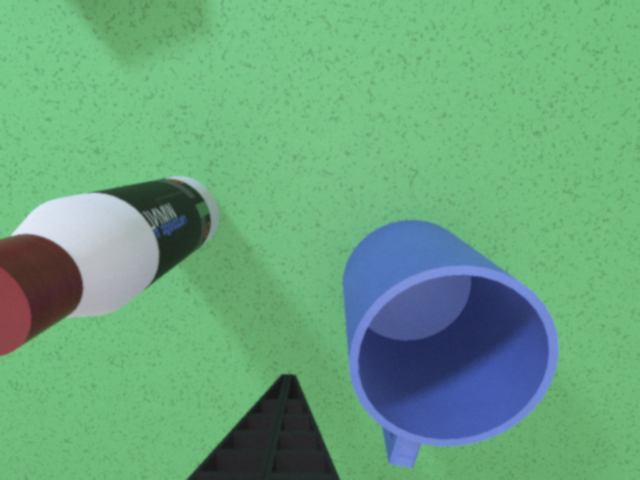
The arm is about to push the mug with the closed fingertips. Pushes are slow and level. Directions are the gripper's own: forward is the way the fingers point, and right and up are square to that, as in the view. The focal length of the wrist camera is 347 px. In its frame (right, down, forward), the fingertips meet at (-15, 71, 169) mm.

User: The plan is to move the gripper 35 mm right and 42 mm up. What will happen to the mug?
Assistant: It slides, and turns clockwise by about 30° (seen from above).

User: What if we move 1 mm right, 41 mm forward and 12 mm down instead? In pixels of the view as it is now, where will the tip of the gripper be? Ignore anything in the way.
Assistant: (298, 357)

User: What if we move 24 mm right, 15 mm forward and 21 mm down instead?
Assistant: (338, 401)

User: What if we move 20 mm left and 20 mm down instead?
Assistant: (250, 419)

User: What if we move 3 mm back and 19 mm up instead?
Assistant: (286, 355)

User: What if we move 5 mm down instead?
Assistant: (289, 395)

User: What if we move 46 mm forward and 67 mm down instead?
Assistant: (301, 426)
